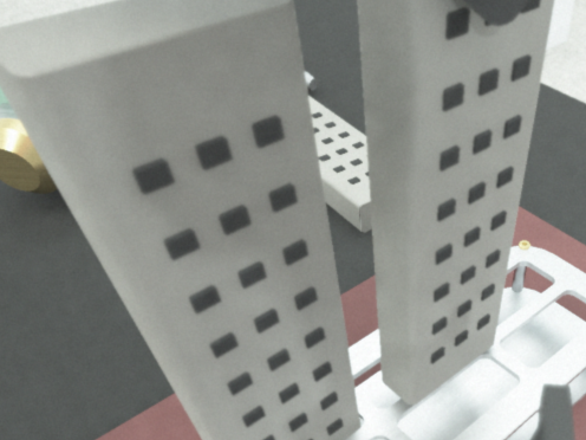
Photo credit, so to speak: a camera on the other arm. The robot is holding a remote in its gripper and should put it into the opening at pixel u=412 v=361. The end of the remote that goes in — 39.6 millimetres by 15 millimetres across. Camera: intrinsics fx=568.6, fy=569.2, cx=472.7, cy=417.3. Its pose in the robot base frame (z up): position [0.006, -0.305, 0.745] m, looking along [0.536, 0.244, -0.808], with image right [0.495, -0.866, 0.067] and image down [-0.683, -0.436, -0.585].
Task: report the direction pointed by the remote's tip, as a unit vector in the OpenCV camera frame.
[-0.09, 0.58, 0.81]
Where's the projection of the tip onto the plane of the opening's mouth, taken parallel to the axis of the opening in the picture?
(440,364)
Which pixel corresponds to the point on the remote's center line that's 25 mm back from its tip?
(443,304)
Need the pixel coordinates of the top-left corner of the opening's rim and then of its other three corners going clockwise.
(344,380), (438,316), (475,343), (381,412)
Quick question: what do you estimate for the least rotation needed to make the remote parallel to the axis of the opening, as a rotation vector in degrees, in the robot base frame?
[-1, 0, 0]
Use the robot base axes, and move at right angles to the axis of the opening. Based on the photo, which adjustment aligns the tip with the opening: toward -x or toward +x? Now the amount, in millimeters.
3.9 mm -x
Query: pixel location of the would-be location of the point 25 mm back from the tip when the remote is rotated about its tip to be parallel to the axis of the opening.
(441,303)
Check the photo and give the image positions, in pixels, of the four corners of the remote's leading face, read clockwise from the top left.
(378,380), (464,319), (497,343), (411,408)
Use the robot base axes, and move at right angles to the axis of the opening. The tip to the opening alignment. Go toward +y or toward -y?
+y
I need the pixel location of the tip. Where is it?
(440,361)
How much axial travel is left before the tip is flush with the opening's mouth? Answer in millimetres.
1.6 mm
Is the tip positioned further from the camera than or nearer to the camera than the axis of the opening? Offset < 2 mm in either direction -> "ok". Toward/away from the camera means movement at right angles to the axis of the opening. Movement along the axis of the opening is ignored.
ok
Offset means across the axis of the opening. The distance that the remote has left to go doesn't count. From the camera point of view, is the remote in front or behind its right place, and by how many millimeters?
In front, 1.2 mm
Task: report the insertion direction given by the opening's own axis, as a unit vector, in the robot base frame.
[0.00, 0.00, -1.00]
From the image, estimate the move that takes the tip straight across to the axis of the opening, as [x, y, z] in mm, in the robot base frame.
[-3.9, 8.4, 0.0]
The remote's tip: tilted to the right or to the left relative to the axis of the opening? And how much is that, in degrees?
1 degree left
